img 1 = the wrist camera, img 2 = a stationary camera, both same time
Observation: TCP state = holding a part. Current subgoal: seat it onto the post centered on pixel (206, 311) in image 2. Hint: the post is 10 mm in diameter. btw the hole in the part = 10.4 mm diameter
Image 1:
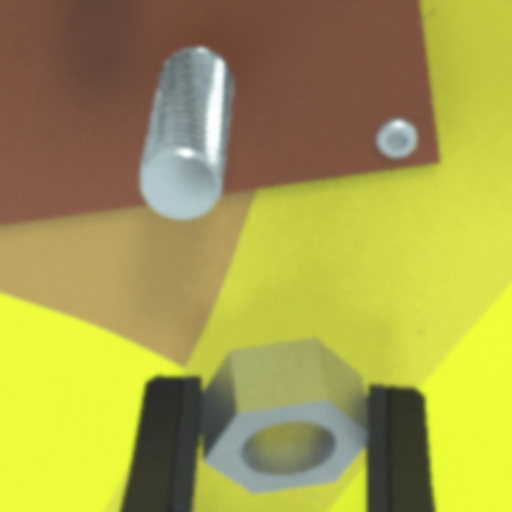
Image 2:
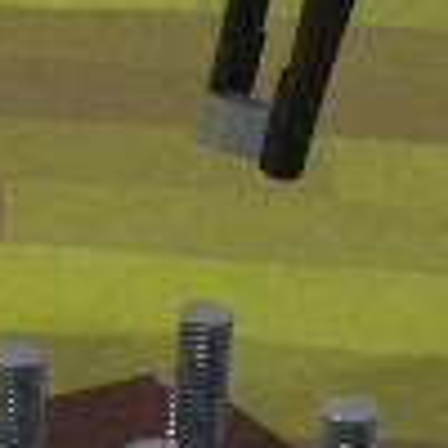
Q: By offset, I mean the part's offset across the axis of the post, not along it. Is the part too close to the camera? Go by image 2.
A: No.

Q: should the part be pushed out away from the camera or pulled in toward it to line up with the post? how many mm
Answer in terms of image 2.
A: pulled in toward the camera, 16.1 mm

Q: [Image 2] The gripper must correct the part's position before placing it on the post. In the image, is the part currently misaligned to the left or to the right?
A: To the right

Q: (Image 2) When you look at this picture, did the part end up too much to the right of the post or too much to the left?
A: right

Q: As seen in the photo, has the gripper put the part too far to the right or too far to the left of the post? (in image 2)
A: It has put it too far to the right.

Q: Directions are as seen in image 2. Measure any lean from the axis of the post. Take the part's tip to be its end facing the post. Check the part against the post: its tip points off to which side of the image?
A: Left

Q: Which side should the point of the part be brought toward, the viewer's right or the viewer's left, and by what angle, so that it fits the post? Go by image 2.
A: The viewer's right, 9°

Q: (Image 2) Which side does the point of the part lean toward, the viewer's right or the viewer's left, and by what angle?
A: The viewer's left, 9°

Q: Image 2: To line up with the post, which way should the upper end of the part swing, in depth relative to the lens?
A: Toward the lens

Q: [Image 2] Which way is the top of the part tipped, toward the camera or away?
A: away
